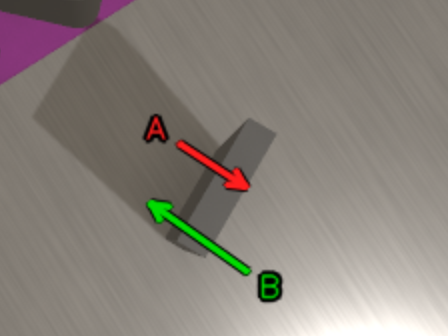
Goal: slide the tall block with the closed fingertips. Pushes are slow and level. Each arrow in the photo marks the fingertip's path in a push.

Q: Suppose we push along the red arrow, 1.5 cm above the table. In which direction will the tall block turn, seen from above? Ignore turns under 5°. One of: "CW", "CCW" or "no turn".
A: CW
